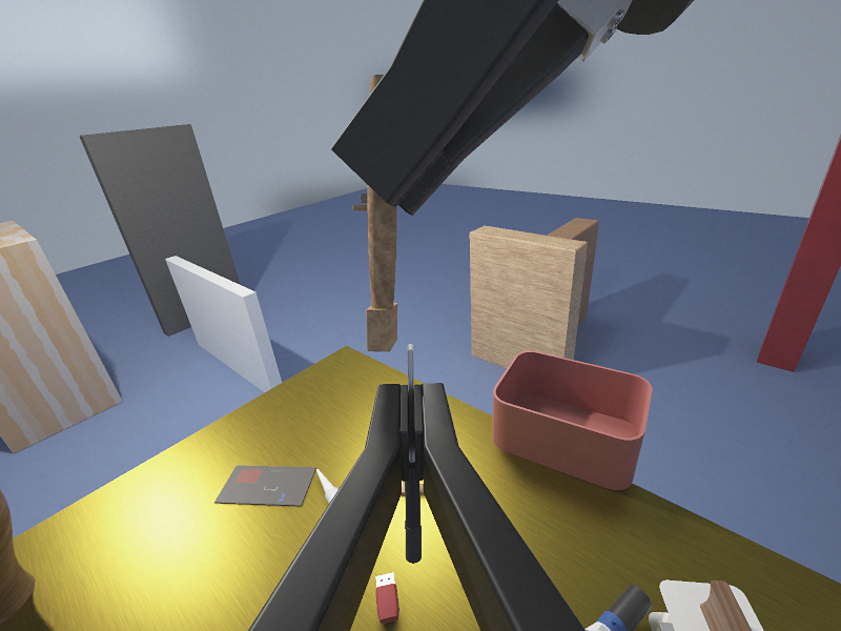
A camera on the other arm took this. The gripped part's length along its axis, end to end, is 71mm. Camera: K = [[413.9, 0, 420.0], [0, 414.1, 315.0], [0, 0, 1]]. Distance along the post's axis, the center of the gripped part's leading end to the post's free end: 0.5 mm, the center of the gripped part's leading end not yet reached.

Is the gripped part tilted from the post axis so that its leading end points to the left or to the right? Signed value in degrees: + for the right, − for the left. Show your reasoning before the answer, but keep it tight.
Leading end at [382, 345]
30 mm back along its center line: [382, 240]
If it were straight, that would be at [380, 240]
The difference has a component of 2.5 px to the right
At about 3.59 px/mm, that's 2.5 / 3.59 = 0.7 mm
Its rear end leans asin(0.7 / 30) = 1° that way, so its leading end points to the left
So: -1

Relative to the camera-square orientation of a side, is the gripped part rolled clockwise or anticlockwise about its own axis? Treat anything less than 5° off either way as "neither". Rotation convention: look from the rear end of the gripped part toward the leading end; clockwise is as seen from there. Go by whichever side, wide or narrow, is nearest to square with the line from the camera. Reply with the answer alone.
clockwise

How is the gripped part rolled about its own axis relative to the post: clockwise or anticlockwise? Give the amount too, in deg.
clockwise, 6°

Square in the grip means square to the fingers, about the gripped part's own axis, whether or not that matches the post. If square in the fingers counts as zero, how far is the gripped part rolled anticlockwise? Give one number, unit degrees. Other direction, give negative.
6
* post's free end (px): [410, 346]
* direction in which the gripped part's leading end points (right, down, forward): [-0.01, 0.98, 0.18]
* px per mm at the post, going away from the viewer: 0.7
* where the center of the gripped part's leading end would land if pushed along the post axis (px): [382, 347]
